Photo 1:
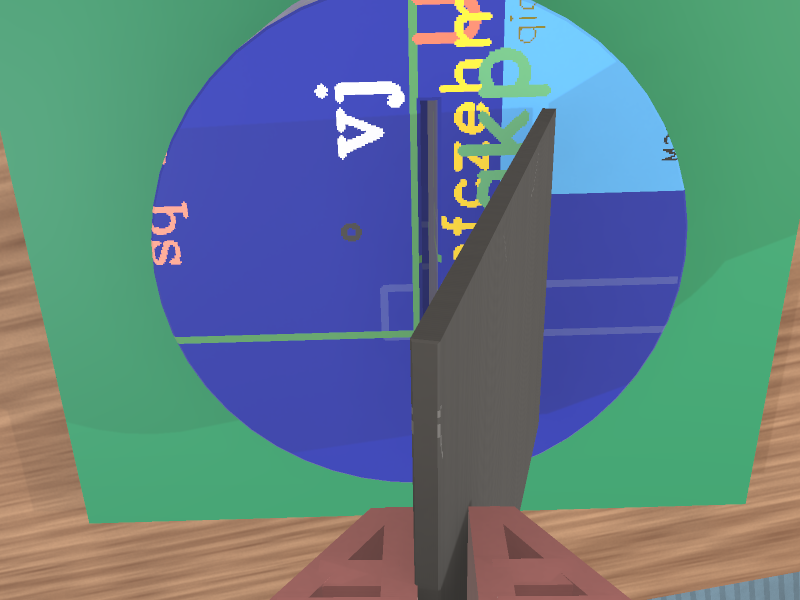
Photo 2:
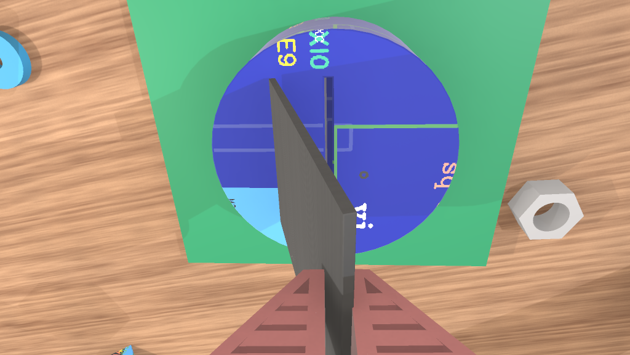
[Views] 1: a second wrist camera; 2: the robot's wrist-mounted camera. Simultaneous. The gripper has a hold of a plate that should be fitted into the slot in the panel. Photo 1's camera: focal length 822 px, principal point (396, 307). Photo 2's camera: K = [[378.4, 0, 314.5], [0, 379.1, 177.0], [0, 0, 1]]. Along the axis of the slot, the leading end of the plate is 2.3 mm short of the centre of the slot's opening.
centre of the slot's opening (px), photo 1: (430, 272)
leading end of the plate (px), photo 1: (540, 278)
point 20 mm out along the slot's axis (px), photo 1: (436, 314)
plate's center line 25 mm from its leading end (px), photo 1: (524, 332)
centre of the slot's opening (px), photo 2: (328, 156)
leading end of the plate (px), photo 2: (277, 156)
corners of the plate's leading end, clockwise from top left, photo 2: (268, 79), (275, 79), (285, 219), (280, 220)
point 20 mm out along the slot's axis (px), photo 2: (328, 178)
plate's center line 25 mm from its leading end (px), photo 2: (287, 184)
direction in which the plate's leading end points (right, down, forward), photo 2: [-0.23, -0.46, 0.86]
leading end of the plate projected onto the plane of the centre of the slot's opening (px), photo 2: (278, 154)
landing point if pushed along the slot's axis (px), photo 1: (538, 274)
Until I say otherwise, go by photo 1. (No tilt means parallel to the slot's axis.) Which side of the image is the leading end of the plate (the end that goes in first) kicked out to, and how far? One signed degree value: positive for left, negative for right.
-15°
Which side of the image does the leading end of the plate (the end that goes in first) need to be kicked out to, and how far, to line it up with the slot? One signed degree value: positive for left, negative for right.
15°
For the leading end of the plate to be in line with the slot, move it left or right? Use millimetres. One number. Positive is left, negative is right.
+20.8
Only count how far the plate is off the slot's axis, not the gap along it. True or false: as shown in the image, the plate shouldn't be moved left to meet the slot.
False
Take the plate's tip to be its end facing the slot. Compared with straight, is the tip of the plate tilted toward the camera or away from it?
The tip is tilted 5° away from the camera.
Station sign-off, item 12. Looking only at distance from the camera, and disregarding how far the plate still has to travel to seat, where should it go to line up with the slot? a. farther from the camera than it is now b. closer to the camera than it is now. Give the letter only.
b
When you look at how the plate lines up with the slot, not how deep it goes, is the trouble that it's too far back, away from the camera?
Yes
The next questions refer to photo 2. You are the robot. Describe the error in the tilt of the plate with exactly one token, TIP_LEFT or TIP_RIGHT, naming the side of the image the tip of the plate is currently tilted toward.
TIP_LEFT
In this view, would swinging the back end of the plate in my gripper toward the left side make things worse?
No
